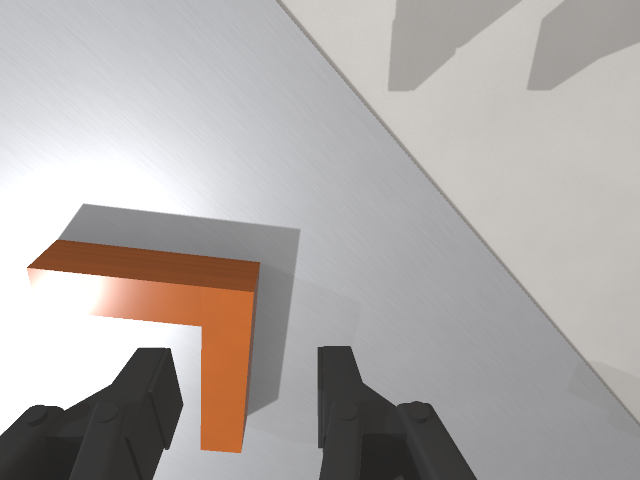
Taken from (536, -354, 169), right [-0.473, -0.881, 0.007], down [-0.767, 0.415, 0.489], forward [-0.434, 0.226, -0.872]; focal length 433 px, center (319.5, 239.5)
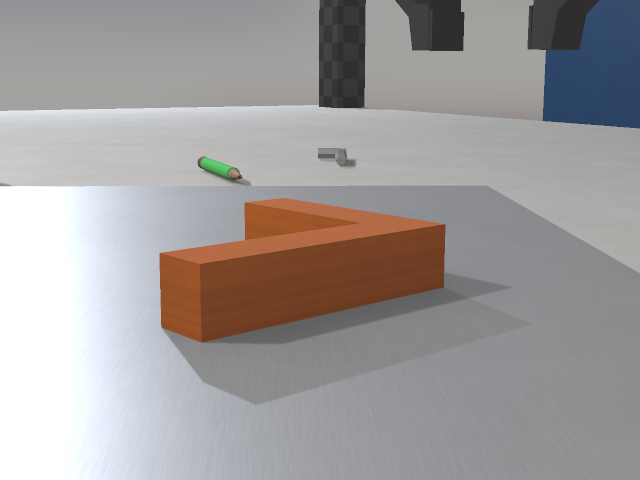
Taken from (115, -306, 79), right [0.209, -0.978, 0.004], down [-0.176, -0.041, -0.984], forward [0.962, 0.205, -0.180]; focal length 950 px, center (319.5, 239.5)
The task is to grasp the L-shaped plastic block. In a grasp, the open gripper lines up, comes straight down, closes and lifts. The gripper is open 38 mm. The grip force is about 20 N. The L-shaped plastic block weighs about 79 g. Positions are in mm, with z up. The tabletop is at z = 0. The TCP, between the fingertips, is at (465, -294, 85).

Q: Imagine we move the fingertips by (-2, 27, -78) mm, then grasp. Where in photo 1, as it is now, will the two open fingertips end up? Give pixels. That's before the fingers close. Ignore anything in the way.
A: (181, 267) and (267, 266)

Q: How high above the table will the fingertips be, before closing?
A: 7 mm

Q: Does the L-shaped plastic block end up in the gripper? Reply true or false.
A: false
